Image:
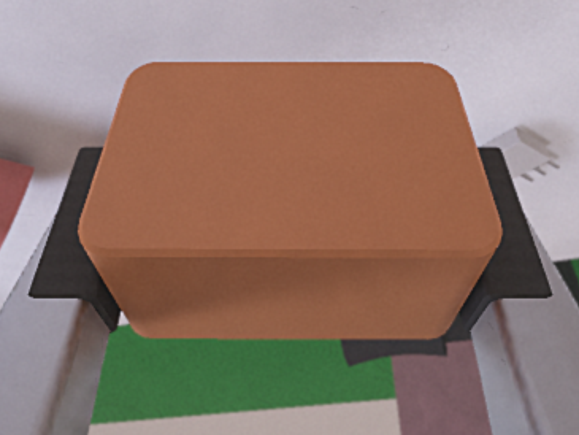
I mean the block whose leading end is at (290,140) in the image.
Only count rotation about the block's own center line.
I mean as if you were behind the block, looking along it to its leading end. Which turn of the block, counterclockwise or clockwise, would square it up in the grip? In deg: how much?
0 degrees
